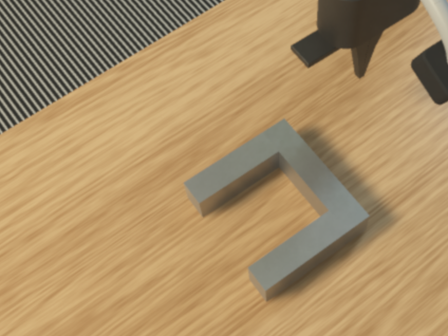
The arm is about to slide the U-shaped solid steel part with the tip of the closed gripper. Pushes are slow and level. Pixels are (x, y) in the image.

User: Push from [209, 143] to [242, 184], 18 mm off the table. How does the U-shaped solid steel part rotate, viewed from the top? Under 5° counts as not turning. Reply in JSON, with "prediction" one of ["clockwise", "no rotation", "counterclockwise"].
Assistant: {"prediction": "counterclockwise"}
